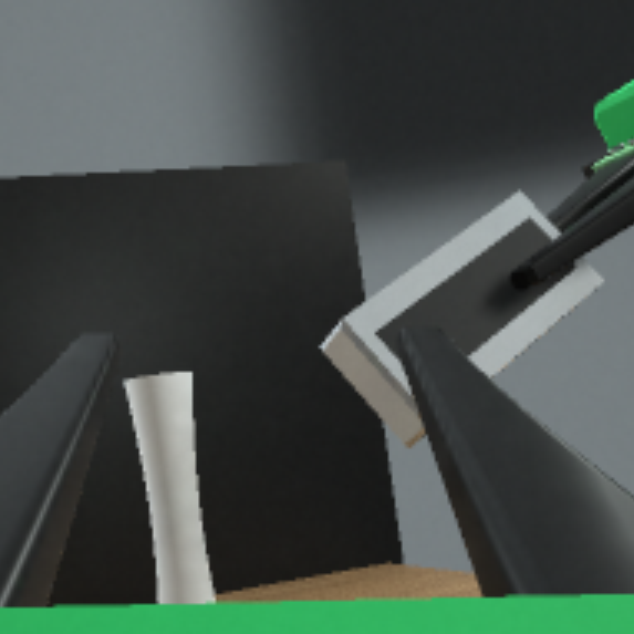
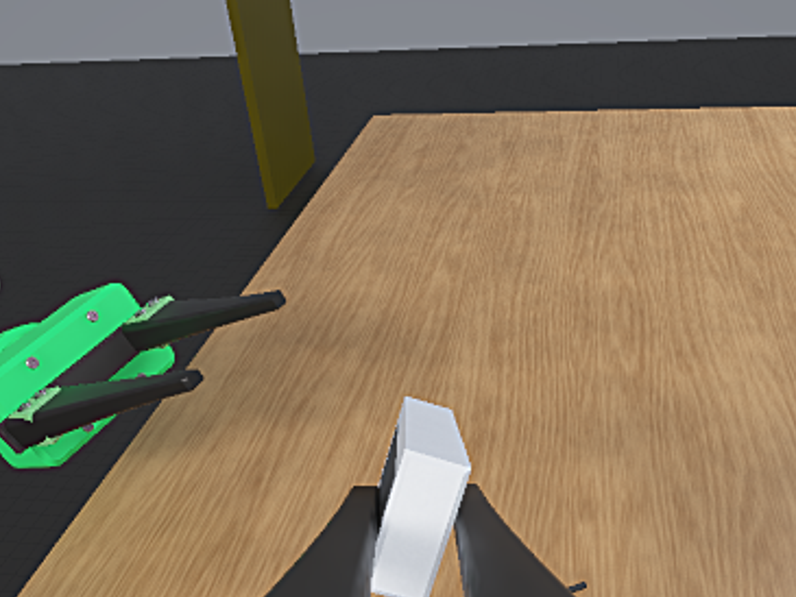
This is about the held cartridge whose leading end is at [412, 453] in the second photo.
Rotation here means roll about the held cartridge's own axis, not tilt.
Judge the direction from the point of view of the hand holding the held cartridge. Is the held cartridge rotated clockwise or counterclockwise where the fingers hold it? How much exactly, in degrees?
18 degrees clockwise
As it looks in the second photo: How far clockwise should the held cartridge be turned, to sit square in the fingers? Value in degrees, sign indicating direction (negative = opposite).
-18
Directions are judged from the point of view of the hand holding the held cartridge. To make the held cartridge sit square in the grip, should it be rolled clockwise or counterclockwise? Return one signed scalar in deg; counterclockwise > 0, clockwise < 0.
+18
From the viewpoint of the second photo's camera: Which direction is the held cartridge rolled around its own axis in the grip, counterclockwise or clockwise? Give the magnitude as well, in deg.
18 degrees clockwise
